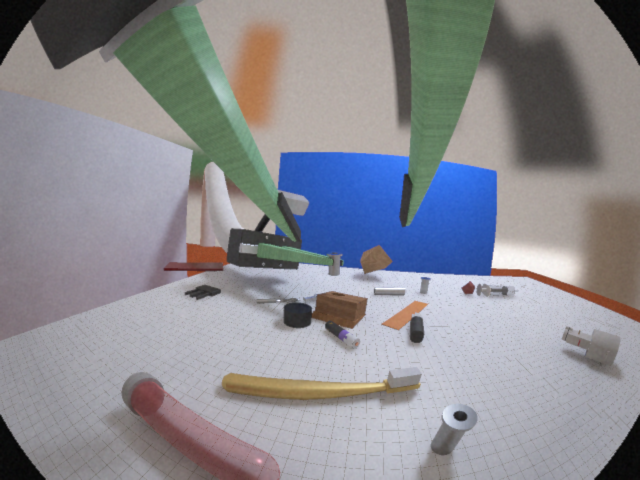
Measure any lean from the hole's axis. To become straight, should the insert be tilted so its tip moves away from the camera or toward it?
It should be tilted so its tip moves toward the camera.

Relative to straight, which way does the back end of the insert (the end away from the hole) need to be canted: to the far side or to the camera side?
Far side

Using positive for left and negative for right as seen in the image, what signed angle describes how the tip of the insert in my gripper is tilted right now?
-6.1°

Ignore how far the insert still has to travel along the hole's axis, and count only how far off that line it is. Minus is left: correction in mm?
8.5 mm
